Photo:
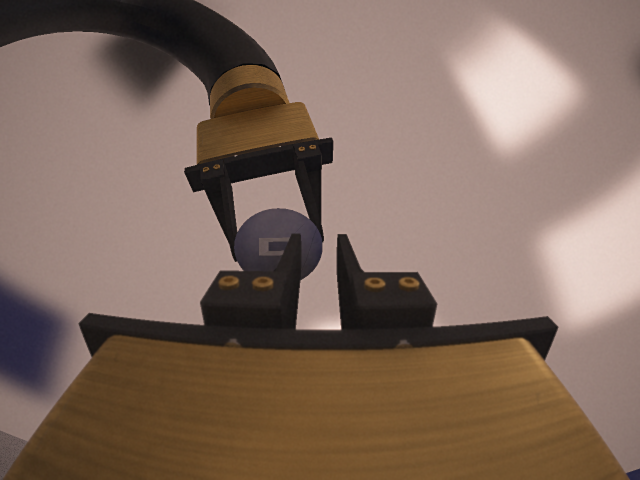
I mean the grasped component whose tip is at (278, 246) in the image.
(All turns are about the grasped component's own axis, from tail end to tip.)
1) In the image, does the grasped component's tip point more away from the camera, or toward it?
Toward

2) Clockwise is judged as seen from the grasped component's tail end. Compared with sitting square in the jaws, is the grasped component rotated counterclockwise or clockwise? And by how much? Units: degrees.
Counterclockwise, 11°

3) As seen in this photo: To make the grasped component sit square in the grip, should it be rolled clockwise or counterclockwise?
Counterclockwise

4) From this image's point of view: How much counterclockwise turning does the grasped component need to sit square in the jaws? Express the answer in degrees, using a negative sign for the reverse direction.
11
